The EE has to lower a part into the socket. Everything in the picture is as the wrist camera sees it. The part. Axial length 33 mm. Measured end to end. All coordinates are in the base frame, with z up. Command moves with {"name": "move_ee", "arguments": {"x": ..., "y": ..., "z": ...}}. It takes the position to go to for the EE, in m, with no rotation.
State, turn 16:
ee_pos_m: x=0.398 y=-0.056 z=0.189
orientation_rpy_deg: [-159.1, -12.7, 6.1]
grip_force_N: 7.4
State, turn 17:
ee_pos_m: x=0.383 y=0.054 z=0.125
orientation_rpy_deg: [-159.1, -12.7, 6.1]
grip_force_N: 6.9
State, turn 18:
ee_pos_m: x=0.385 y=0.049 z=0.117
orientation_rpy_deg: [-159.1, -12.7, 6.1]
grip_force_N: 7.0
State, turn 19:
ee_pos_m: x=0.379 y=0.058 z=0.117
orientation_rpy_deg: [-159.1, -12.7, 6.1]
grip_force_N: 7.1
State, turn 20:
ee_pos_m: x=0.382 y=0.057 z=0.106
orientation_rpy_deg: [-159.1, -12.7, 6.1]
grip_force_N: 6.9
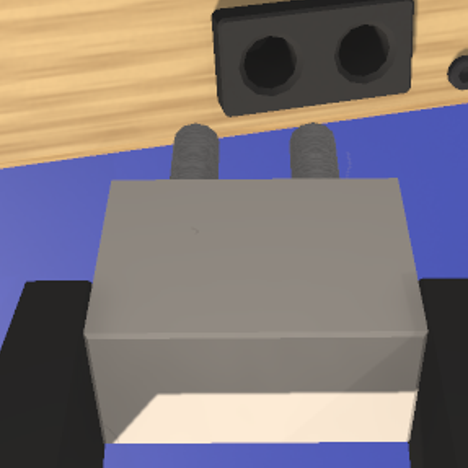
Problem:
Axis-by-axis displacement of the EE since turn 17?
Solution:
x=-0.001 y=0.003 z=-0.019
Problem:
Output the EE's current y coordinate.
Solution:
0.057
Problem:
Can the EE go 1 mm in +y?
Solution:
{"name": "move_ee", "arguments": {"x": 0.382, "y": 0.058, "z": 0.106}}
